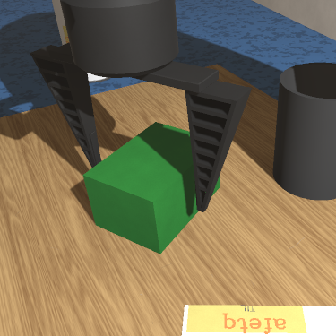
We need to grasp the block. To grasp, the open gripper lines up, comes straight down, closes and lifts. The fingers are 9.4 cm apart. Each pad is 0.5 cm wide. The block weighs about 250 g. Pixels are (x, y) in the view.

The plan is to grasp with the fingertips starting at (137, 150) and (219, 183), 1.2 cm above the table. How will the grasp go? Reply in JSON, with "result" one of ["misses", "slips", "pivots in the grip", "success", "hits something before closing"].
{"result": "success"}
